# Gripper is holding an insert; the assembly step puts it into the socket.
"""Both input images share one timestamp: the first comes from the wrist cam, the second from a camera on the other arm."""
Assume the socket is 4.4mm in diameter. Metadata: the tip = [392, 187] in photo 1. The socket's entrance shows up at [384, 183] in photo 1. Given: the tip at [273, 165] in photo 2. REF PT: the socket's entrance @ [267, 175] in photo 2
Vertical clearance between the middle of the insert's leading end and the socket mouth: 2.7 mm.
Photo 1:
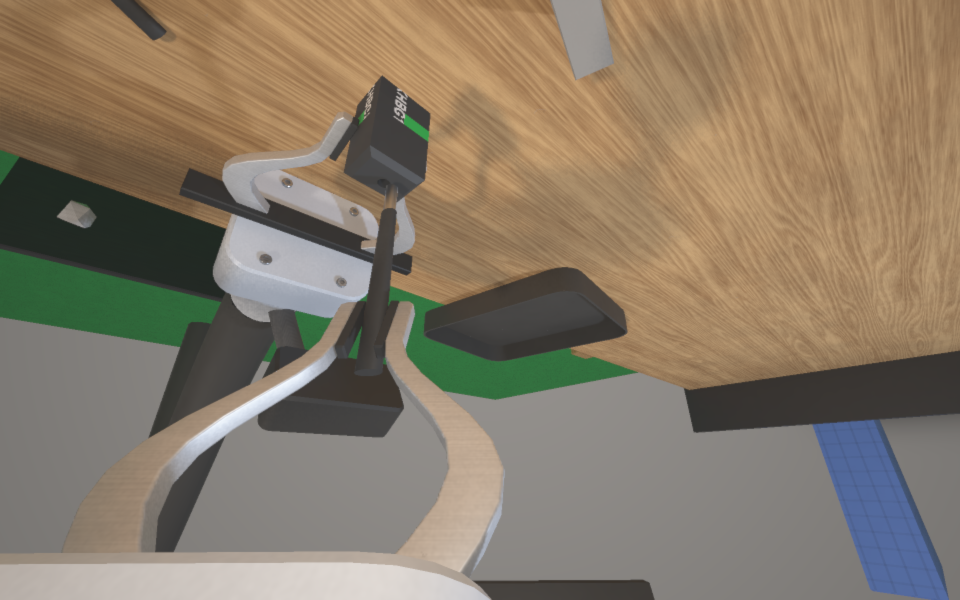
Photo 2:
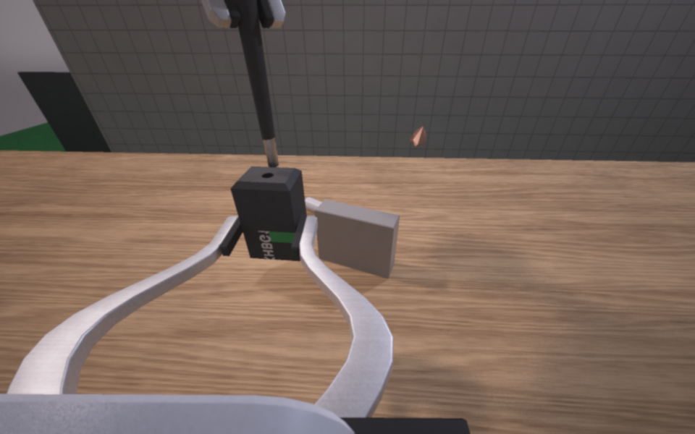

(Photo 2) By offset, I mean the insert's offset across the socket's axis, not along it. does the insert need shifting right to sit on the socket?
no
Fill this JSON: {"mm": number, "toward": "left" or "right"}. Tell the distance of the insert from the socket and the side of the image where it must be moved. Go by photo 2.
{"mm": 3, "toward": "left"}
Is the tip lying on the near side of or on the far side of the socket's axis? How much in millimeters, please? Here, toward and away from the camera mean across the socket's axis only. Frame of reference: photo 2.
2 mm to the far side
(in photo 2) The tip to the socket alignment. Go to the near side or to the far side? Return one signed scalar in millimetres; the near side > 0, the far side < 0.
2
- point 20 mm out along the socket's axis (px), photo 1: [377, 232]
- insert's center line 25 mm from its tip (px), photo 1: [383, 251]
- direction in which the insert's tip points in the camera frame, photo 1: [-0.01, -0.91, 0.42]
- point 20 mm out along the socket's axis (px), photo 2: [256, 118]
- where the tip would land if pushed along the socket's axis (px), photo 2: [274, 172]
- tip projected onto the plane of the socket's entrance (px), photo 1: [393, 181]
